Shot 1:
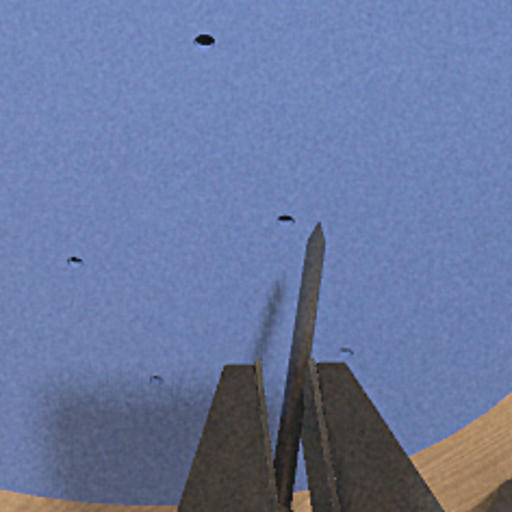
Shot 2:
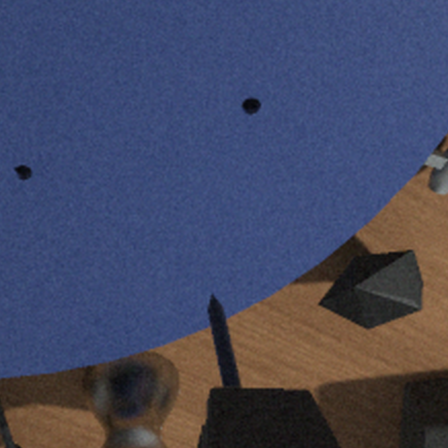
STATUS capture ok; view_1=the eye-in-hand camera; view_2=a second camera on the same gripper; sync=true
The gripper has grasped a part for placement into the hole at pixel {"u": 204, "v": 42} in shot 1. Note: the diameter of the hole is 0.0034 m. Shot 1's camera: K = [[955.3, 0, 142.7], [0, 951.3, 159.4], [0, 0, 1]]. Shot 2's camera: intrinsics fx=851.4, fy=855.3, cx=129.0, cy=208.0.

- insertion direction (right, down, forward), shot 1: [0.10, -0.69, 0.71]
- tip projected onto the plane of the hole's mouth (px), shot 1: [313, 87]
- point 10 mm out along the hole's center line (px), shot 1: [200, 84]
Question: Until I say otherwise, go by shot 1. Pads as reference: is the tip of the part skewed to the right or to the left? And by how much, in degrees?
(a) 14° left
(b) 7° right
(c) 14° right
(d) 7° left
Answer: c
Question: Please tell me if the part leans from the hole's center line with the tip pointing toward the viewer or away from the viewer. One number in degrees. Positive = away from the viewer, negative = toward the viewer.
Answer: 1
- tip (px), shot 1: [319, 222]
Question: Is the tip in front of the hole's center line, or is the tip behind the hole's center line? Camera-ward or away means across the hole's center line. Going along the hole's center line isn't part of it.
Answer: behind
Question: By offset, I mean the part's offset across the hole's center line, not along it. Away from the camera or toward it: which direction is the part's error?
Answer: Away from the camera.
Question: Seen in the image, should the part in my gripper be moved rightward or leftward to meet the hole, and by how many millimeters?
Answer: Leftward, 17.0 mm
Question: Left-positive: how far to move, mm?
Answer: 17.0 mm
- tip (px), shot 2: [212, 295]
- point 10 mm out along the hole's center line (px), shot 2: [259, 138]
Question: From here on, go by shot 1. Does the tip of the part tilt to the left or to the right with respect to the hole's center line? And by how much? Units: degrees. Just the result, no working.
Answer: right, 8°
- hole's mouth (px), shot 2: [251, 106]
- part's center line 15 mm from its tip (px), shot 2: [225, 357]
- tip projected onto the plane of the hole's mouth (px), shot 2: [195, 185]
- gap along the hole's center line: 29.1 mm
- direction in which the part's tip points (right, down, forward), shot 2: [-0.05, -0.51, 0.86]
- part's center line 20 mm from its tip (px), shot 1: [302, 340]
